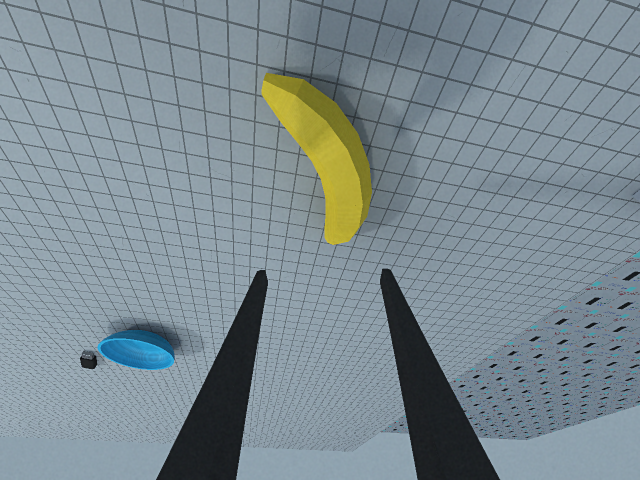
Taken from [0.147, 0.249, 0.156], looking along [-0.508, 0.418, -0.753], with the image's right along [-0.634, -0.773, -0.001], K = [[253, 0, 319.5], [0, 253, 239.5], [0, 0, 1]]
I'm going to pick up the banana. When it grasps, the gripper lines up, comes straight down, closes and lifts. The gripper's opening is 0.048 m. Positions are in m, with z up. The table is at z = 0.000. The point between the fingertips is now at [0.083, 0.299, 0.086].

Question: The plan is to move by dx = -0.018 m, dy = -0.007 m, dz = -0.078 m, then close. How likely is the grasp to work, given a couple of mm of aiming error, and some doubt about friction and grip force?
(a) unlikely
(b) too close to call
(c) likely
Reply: c

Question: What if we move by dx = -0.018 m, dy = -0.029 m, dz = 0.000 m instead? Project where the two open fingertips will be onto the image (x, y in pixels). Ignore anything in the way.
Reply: [347, 268] and [465, 267]
